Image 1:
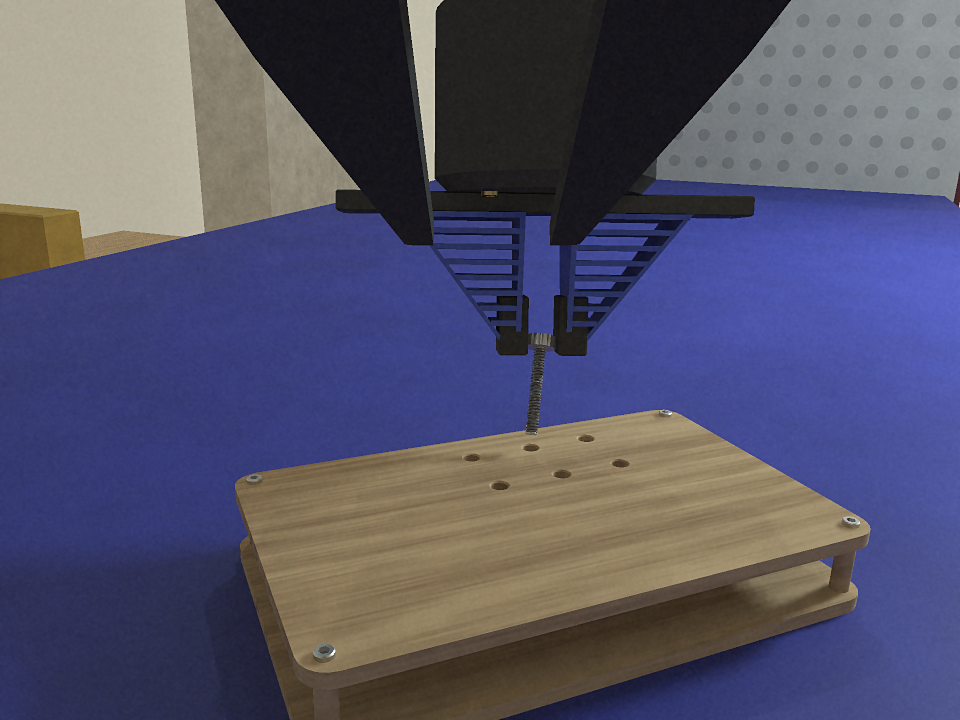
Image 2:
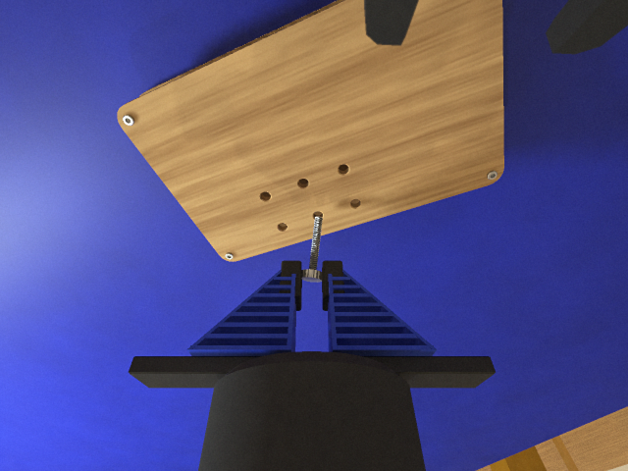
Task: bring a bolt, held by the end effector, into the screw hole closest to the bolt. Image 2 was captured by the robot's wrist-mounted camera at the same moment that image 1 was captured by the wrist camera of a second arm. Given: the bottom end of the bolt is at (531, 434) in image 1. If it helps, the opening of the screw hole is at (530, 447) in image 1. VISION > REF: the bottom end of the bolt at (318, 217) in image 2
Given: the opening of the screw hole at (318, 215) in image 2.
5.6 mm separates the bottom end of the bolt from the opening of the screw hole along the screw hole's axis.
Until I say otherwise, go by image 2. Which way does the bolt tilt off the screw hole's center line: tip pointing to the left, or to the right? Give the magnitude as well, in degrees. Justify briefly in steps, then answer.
Tip at (318, 217)
30 mm back along its center line: (311, 278)
If it were straight, that would be at (320, 259)
The difference has a component of 9.3 px to the left
At about 2.32 px/mm, that's 9.3 / 2.32 = 4.0 mm
Its rear end leans asin(4.0 / 30) = 8° that way, so its tip points to the right
Final answer: 8 deg right

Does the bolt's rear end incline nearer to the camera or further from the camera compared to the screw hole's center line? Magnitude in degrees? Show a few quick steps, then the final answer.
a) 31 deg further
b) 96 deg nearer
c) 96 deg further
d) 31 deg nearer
If it were straight, the bolt would be seen about 35° from end-on
It's seen about 66° from end-on
Its rear end leans 66 - 35 = 31° further from the camera, so its tip points nearer to the camera
Final answer: a

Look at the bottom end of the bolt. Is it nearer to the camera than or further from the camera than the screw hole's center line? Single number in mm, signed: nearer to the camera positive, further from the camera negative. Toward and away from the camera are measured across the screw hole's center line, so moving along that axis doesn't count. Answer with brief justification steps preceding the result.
Image 2: tip at (318, 217), screw hole at (318, 215)
Image 1: tip at (531, 434), screw hole at (530, 447)
Let g be the gap along the axis, d the offset away from image 2's camera, and s the offset to the right in image 2
s ≈ 0.2 mm
In image 2 it looks 1.0 mm out along the axis: 0.57 g + 0.82 d = 1.0
In image 1 it looks 4.0 mm out along the axis: 0.91 g + 0.4 d - 0.06 s = 4.0
Solving: g = 5.6 mm, d = -2.7 mm
Final answer: 2.7
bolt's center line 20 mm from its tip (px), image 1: (537, 370)
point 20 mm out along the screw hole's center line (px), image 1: (532, 386)
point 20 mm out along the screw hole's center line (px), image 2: (318, 240)
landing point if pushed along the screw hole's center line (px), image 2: (318, 211)
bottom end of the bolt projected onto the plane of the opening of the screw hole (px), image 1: (530, 451)
